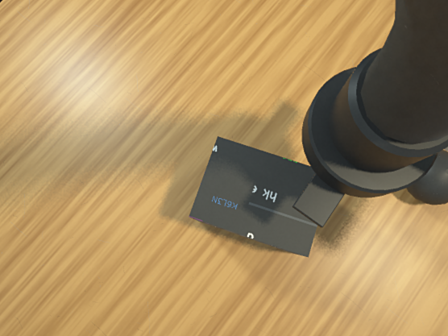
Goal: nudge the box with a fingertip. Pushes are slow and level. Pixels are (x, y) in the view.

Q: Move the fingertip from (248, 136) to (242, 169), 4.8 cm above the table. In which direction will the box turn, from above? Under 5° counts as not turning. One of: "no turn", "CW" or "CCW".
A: CCW
